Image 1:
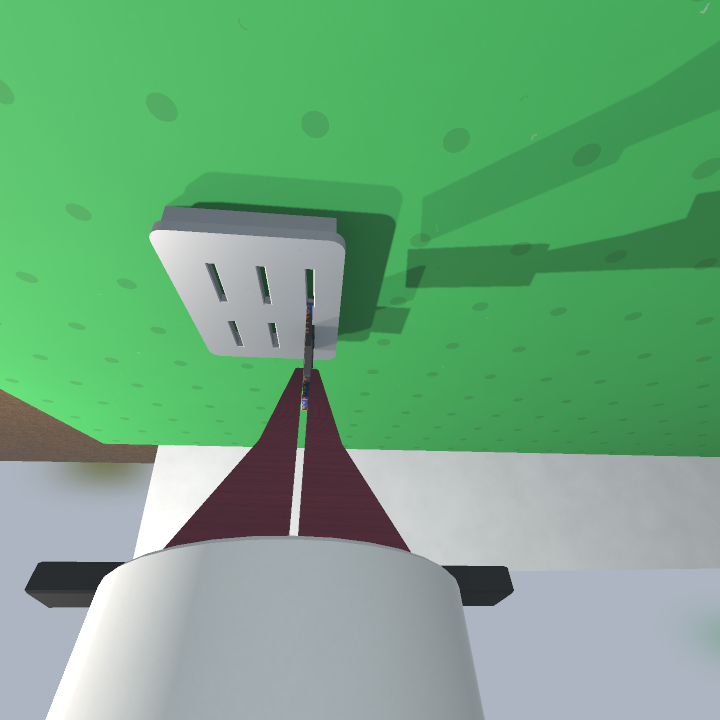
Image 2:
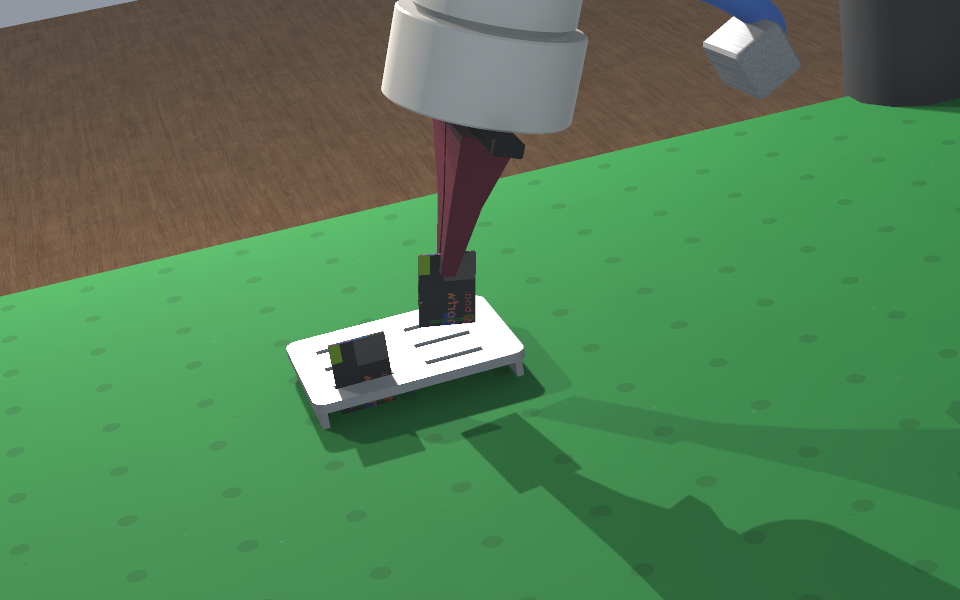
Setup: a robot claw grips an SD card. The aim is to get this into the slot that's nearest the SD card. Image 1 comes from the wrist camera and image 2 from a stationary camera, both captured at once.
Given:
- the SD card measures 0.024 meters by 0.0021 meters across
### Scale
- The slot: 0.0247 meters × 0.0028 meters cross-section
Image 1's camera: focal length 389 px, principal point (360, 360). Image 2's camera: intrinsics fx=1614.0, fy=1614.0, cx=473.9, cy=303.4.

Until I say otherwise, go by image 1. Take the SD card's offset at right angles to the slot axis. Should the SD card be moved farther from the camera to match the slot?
No
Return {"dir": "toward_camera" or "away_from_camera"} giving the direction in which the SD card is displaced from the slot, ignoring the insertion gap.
{"dir": "away_from_camera"}
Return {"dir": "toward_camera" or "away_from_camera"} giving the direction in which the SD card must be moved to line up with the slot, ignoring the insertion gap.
{"dir": "toward_camera"}
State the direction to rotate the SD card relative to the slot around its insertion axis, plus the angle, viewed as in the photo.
counterclockwise, 3°
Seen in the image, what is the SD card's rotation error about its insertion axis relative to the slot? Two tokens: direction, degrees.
clockwise 3
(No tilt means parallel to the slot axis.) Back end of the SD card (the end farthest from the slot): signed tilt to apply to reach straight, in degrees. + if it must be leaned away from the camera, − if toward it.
9°
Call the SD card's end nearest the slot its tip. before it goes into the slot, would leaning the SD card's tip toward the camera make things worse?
no
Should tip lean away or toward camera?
toward
